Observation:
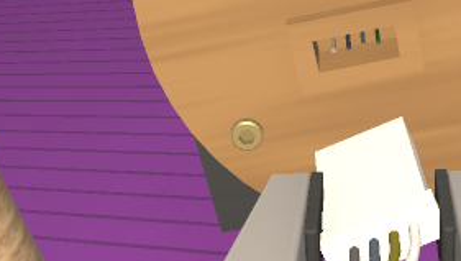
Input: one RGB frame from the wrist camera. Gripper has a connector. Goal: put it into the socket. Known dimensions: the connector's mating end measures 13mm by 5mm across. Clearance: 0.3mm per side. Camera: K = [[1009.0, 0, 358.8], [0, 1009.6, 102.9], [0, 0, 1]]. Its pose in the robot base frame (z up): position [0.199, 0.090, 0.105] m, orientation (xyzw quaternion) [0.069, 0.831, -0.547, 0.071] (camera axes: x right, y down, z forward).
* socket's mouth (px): (356, 49)
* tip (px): (364, 148)
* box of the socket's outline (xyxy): [312, 25, 400, 72]
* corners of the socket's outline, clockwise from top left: (312, 41), (394, 25), (400, 56), (319, 72)
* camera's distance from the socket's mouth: 16.5 cm
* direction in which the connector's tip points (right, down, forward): [-0.09, -0.39, 0.92]
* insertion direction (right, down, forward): [-0.03, -0.39, 0.92]
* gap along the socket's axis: 28.9 mm
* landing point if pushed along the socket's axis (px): (358, 72)

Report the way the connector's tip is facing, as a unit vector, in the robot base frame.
[0.05, -1.00, 0.01]

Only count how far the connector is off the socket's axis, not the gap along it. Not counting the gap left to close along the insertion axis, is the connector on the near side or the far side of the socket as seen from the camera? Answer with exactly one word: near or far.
far

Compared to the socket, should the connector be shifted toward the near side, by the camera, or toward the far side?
Toward the near side, 4.1 mm.

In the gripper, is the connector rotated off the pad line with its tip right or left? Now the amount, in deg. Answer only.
left, 5°

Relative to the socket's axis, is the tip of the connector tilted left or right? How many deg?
left, 3°

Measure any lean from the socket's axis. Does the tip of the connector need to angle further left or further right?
Further right

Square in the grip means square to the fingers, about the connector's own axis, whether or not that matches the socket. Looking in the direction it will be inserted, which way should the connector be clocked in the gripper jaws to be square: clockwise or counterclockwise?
Clockwise

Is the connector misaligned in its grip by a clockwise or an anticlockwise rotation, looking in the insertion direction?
Anticlockwise

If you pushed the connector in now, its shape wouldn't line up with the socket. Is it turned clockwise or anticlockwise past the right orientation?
It's turned anticlockwise past it.

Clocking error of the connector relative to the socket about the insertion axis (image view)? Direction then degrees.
CCW 11 deg

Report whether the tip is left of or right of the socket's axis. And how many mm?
0.0 mm

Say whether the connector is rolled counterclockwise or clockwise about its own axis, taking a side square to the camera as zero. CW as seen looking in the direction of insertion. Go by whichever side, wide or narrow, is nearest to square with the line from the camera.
counterclockwise

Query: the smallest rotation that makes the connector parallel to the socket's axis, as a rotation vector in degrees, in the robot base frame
[0, 0, -3]

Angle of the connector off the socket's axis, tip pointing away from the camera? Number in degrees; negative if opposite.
0

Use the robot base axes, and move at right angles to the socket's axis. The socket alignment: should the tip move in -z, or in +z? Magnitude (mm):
+z, 4.0 mm
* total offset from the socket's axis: 4.1 mm
